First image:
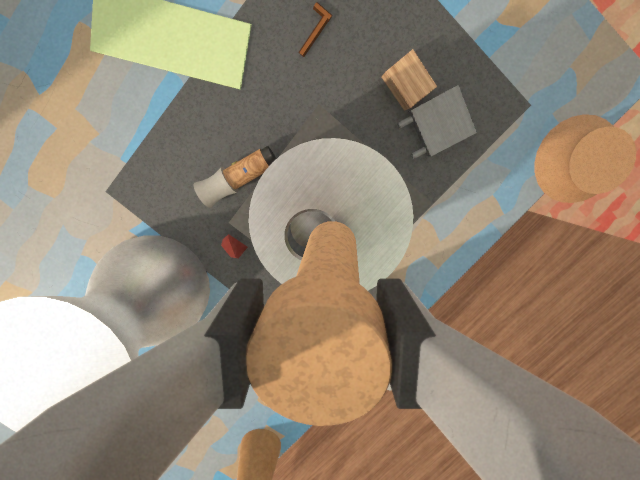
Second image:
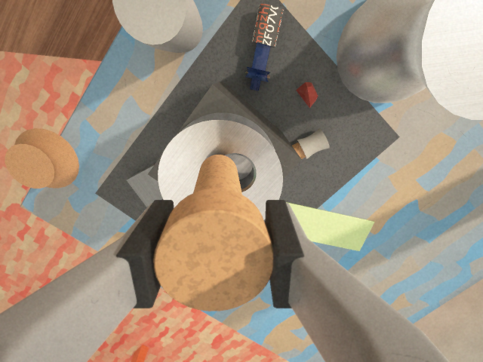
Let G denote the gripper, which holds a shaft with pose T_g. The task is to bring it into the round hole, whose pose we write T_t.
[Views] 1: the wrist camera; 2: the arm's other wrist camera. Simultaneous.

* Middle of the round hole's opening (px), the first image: (312, 236)
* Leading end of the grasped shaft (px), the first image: (332, 244)
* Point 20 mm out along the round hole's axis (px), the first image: (311, 246)
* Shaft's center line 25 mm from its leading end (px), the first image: (329, 262)
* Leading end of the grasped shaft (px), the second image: (218, 172)
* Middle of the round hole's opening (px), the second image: (234, 173)
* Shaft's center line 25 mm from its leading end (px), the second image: (218, 186)
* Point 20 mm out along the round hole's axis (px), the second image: (234, 185)
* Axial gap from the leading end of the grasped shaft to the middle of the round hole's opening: 5.5 mm
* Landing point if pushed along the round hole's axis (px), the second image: (219, 169)
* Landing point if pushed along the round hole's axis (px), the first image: (331, 241)

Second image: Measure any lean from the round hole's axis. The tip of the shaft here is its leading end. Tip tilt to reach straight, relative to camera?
4° toward the camera.

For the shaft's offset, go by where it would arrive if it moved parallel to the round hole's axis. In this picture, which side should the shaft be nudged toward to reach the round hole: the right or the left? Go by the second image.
It should be nudged toward the right.

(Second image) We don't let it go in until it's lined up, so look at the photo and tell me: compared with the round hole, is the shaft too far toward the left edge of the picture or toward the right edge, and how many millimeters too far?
Toward the left edge, 10.7 mm

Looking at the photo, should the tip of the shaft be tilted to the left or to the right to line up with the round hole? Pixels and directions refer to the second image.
To the right.

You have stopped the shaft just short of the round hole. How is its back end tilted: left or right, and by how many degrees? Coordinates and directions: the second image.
Right, 4°

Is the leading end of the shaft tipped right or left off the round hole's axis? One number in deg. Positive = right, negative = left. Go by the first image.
4

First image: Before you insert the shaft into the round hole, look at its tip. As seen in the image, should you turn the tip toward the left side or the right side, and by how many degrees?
The left side, 4 degrees
